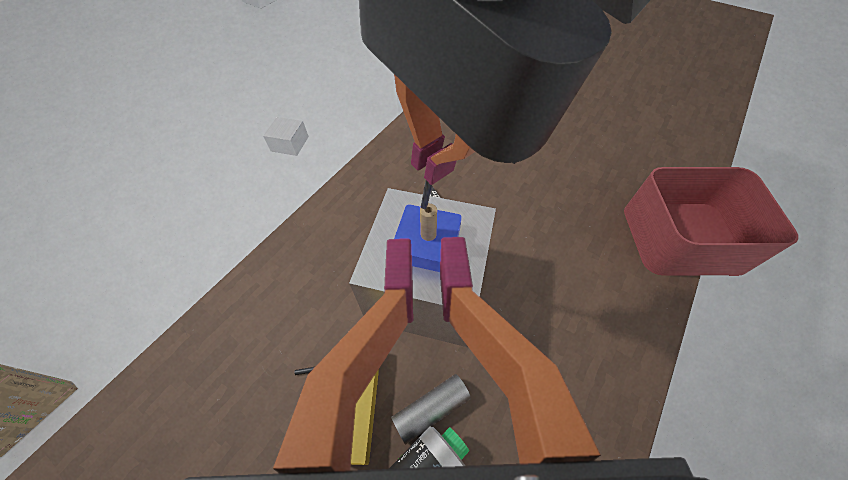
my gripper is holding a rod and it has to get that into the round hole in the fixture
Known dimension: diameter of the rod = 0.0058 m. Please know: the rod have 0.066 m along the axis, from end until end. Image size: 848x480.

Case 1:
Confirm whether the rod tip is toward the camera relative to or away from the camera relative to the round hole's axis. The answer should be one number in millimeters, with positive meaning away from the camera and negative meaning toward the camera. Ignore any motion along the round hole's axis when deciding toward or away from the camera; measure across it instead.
-3.1

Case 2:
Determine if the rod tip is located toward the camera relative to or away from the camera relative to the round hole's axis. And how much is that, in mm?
toward, 3.1 mm

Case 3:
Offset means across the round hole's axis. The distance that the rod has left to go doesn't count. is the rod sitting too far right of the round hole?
no

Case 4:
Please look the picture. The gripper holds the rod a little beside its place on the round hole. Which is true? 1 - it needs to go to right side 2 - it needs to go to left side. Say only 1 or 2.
1

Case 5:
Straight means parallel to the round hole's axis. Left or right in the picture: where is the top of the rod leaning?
Right

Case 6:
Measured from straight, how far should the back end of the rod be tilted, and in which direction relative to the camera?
8.1°, away from the camera

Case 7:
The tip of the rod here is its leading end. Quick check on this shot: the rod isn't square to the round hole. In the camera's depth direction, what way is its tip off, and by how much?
Away from the camera, 8.1°
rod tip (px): [424, 206]
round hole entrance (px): [428, 209]
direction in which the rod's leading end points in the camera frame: [-0.10, 0.42, 0.90]
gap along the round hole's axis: 8.9 mm
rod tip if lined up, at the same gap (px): [428, 203]
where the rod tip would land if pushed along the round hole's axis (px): [424, 212]
